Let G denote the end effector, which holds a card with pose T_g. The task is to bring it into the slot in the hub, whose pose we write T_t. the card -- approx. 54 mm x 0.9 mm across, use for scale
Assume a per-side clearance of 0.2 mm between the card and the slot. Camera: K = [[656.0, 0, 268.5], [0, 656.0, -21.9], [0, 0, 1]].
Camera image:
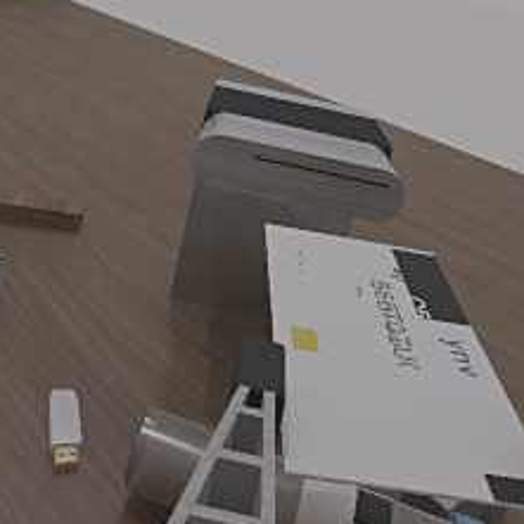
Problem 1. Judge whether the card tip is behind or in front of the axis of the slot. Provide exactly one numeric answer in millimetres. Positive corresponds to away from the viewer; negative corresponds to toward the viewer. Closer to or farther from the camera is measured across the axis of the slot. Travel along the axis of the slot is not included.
+6

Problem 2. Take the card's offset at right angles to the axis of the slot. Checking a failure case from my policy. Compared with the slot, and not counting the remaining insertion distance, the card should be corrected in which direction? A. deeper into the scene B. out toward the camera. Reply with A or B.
B

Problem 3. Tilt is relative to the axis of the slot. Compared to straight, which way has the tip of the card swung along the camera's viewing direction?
Toward the camera

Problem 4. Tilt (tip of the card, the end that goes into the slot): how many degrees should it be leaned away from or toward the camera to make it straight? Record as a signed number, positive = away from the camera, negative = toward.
7.5°

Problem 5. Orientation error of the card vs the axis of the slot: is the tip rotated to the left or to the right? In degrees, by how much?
0.7 deg left

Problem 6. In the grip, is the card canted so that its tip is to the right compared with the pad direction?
No

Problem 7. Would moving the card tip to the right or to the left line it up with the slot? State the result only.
Left

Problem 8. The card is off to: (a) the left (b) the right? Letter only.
b
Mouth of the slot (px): (320, 171)
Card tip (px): (349, 239)
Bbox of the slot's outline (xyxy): [255, 156, 386, 187]
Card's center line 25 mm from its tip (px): (364, 288)
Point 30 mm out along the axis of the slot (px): (327, 199)

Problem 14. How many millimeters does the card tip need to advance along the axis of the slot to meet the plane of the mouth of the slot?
Unclear from this far: roughly 48 to 76 mm. A closer look would help.
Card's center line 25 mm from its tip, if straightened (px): (360, 278)
